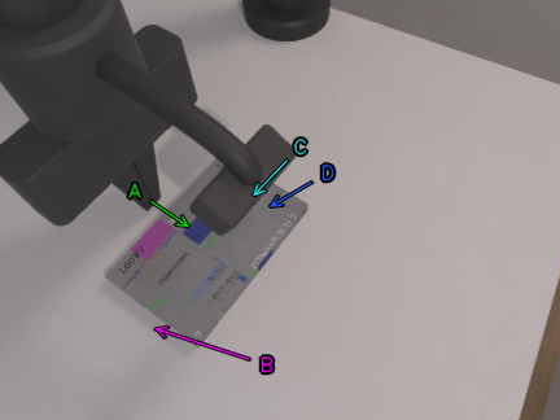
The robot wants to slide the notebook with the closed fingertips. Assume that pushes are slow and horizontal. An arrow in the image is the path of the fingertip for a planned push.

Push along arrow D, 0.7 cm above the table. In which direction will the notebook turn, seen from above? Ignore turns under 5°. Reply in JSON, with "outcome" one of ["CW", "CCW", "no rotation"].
{"outcome": "no rotation"}

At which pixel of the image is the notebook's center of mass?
(211, 242)
